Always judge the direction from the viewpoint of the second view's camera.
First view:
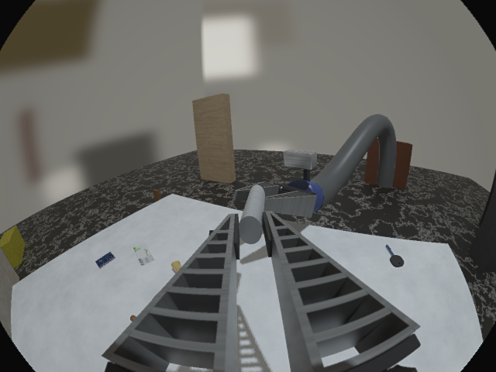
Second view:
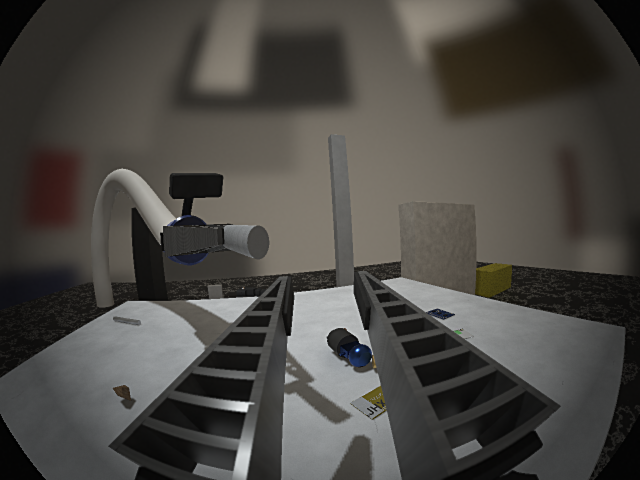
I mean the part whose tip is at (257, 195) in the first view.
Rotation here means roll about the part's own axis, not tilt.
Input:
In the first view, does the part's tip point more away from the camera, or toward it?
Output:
Away
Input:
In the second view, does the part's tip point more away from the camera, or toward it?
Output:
Toward
